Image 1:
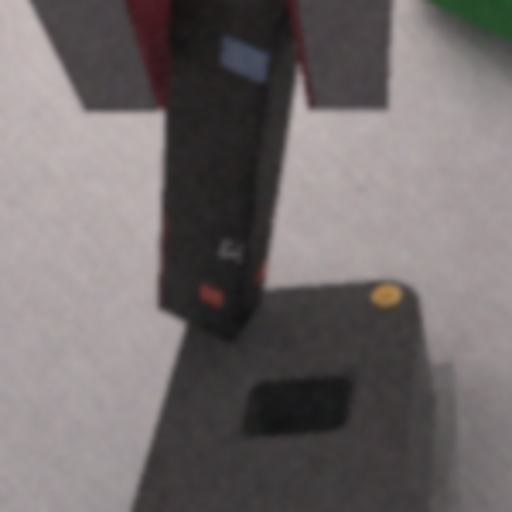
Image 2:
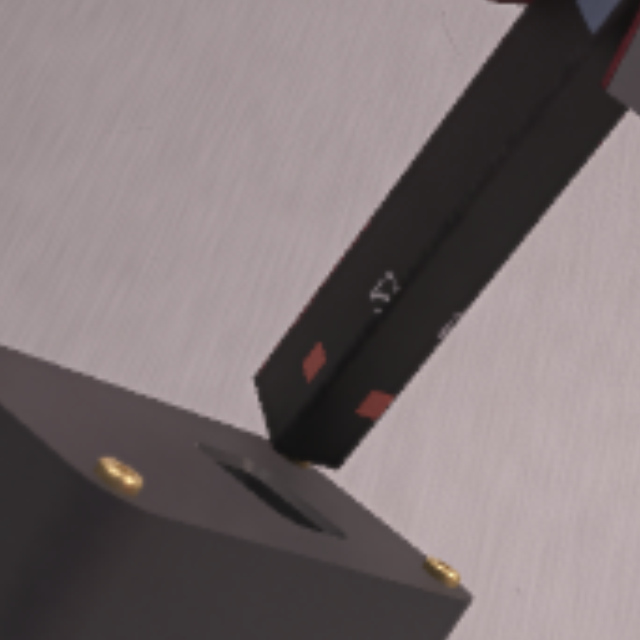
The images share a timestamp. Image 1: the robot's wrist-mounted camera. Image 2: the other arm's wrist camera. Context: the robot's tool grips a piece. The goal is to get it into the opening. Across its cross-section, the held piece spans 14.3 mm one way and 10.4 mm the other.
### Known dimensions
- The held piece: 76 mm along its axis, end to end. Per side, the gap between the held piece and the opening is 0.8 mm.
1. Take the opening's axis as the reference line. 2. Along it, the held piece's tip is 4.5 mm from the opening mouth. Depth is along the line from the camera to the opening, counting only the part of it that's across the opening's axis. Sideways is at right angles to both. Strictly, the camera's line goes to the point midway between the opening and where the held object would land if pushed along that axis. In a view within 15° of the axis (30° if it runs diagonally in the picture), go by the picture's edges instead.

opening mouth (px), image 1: [295, 400]
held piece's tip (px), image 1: [210, 302]
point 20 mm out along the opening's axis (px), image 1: [270, 299]
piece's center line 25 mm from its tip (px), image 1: [218, 214]
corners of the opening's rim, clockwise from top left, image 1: [249, 376], [351, 368], [343, 425], [236, 433]
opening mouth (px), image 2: [272, 490]
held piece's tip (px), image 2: [296, 422]
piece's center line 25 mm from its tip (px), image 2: [406, 279]
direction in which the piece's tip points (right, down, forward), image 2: [-0.48, 0.59, 0.65]
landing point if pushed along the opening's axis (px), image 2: [277, 452]
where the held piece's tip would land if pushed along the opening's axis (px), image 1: [216, 323]
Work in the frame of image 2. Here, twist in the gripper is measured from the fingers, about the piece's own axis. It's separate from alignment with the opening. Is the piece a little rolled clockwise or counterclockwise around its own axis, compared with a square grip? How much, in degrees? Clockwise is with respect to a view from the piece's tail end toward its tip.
23.1 degrees clockwise
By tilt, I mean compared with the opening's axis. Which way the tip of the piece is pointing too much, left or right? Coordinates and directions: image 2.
It points too much to the left.
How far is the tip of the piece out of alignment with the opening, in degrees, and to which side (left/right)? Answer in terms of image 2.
4.5 degrees, left
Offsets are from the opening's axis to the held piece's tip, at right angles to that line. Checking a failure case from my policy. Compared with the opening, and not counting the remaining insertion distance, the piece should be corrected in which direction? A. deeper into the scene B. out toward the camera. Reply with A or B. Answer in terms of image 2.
B
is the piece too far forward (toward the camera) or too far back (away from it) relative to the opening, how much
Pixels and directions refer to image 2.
too far back, 24.4 mm
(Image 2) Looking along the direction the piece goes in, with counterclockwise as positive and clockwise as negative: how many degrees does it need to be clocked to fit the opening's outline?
21.2°
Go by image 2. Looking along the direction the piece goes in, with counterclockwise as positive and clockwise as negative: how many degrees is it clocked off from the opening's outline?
-21.2°
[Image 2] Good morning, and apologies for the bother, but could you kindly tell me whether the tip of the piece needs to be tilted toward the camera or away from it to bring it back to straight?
Toward
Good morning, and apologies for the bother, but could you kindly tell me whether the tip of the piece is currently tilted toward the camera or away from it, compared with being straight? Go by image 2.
Away
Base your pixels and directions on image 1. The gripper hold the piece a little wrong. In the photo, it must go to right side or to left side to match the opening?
Right side
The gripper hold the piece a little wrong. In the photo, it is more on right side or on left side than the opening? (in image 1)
Left side
